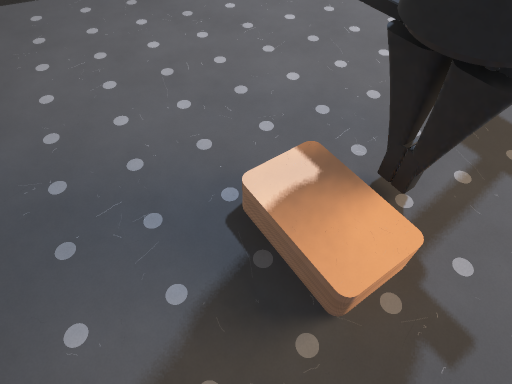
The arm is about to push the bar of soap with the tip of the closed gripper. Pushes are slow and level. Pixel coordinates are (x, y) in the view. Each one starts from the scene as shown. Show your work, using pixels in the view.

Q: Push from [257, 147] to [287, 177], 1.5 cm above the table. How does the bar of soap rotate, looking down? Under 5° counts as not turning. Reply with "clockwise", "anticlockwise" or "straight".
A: Center of mass: [323, 219]
The line of the push goes through the center of mass.
That leaves almost no lever to turn it.
Answer: straight

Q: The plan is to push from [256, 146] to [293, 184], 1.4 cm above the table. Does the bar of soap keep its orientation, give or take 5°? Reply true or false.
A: Center of mass: [323, 219]
Looking along the push, its line passes 0.1 cm left of the center of mass.
That leaves almost no lever to turn it.
Answer: true

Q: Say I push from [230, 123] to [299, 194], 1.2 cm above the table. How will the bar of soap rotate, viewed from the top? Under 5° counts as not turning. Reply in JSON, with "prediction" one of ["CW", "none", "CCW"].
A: Center of mass: [323, 219]
The line of the push goes through the center of mass.
That leaves almost no lever to turn it.
Answer: {"prediction": "none"}

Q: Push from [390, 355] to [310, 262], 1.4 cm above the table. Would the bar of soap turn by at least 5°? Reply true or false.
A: Center of mass: [323, 219]
Looking along the push, its line passes 2.2 cm left of the center of mass.
Pushing on the left turns it clockwise.
Answer: true

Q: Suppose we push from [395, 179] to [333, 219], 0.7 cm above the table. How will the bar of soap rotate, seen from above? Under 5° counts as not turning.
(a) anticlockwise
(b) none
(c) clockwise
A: Center of mass: [323, 219]
Looking along the push, its line passes 0.1 cm left of the center of mass.
That leaves almost no lever to turn it.
Answer: b

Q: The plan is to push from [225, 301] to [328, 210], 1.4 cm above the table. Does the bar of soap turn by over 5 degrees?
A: Center of mass: [323, 219]
Looking along the push, its line passes 0.1 cm left of the center of mass.
That leaves almost no lever to turn it.
Answer: No

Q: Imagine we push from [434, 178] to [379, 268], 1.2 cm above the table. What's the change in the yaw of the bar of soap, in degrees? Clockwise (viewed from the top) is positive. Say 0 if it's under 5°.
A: Center of mass: [323, 219]
Looking along the push, its line passes 3.4 cm left of the center of mass.
Pushing on the left turns it clockwise.
Answer: 29

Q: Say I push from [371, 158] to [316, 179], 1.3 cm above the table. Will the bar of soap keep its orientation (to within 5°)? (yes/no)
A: Center of mass: [323, 219]
Looking along the push, its line passes 2.3 cm right of the center of mass.
Pushing on the right turns it counterclockwise.
Answer: no
